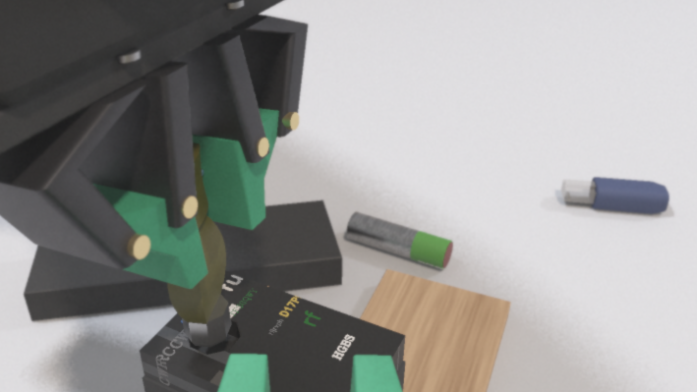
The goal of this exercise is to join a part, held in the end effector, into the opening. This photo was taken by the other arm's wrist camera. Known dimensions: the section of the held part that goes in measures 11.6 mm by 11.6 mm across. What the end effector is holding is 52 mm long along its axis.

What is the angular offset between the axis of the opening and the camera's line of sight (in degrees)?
46 degrees

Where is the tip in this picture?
(208,333)

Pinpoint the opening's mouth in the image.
(214,333)

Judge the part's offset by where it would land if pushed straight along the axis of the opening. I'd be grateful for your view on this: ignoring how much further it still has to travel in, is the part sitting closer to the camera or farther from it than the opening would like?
closer

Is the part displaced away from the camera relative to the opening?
No

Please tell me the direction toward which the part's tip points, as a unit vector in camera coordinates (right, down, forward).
[0.06, 0.86, 0.50]

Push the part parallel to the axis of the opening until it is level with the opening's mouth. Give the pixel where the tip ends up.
(209,338)

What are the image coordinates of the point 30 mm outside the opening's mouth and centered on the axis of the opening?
(203,245)
